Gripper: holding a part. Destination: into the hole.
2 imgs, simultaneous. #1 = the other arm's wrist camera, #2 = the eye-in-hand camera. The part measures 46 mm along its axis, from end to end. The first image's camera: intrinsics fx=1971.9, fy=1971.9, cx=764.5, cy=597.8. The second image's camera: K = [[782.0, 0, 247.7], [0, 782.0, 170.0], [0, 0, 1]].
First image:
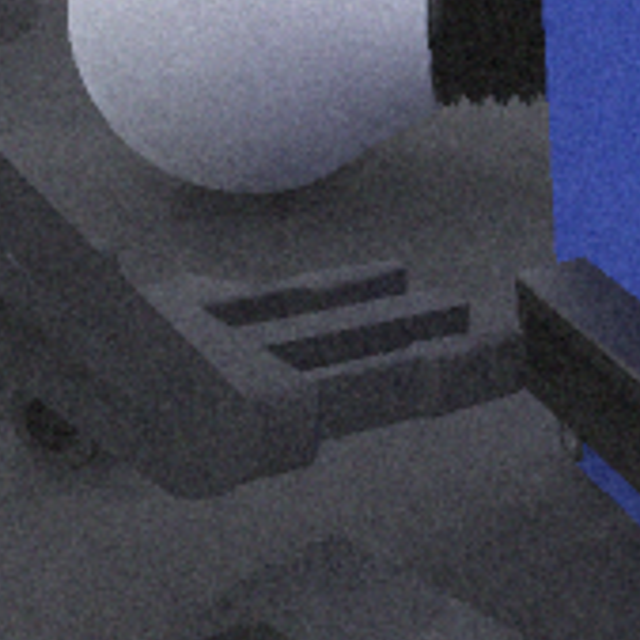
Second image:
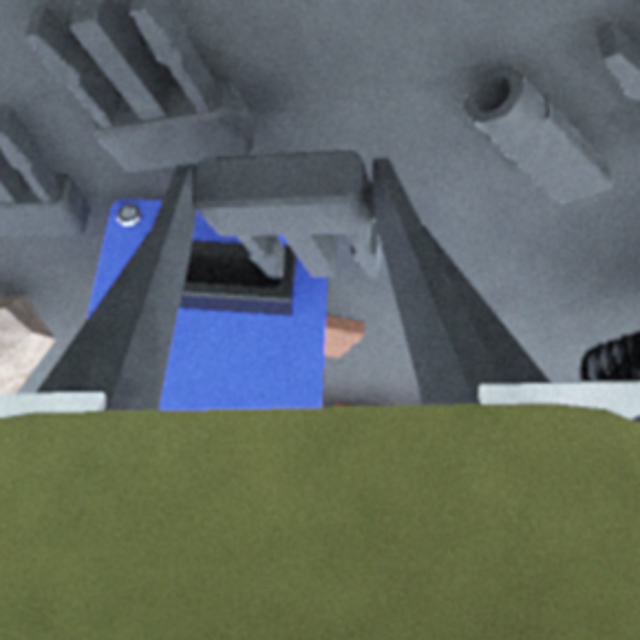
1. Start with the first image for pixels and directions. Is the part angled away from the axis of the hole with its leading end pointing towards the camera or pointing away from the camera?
away
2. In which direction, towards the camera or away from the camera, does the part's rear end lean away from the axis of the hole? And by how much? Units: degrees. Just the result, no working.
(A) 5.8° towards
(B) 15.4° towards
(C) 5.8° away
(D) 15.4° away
B
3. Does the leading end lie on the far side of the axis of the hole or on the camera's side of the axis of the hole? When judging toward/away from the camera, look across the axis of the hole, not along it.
far side
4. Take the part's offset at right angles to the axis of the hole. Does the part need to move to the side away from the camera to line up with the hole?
No
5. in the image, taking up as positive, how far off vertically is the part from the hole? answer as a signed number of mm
+11 mm
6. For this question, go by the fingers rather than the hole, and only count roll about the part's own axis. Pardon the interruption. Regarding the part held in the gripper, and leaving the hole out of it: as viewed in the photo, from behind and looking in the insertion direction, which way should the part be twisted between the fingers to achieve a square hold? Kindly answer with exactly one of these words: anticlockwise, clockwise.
anticlockwise
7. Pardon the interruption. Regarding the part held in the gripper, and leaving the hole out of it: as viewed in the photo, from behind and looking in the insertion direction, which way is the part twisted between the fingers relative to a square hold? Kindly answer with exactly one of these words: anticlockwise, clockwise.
clockwise
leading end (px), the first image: (456, 324)
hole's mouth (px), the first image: (585, 391)
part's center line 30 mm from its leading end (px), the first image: (239, 371)
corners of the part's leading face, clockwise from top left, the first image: (394, 258), (526, 332), (521, 393), (391, 316)
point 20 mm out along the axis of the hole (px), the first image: (420, 433)
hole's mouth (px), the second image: (219, 267)
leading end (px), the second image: (325, 261)
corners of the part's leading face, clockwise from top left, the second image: (273, 246), (381, 244), (380, 276), (270, 277)
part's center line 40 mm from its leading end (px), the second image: (281, 191)
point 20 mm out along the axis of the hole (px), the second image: (212, 227)
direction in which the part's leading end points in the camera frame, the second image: [0.30, 0.43, 0.85]
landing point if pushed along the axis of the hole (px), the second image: (324, 270)
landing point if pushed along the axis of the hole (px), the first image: (492, 315)
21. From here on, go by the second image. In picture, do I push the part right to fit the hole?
No
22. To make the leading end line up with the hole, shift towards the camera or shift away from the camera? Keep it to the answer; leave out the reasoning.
away
